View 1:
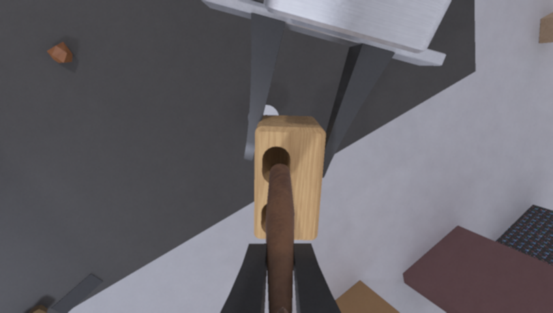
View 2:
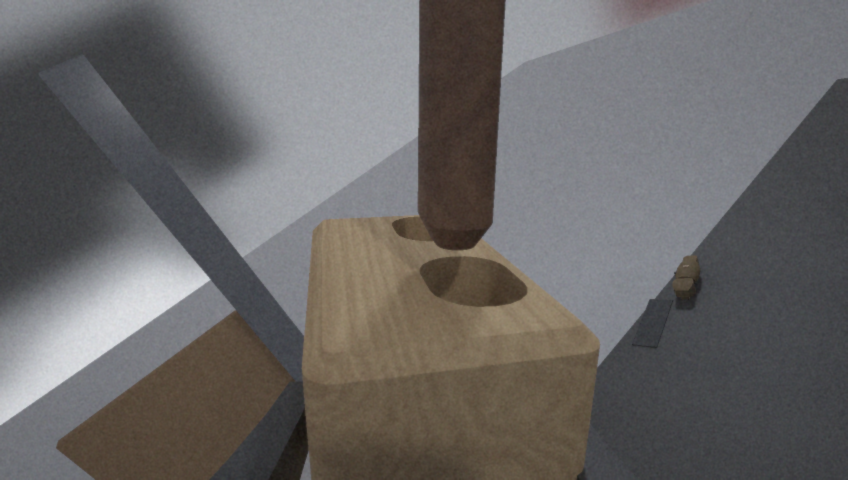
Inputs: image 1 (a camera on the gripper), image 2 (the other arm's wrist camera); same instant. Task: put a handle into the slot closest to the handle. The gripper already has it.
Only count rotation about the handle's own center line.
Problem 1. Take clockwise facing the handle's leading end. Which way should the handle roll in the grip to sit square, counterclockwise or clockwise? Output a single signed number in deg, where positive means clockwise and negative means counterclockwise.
+3.5
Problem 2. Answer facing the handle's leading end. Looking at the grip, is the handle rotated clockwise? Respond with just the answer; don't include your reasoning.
No
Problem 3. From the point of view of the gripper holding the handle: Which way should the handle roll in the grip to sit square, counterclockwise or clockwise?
Counterclockwise
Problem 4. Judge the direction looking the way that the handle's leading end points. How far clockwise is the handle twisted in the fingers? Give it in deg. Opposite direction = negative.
+3.5
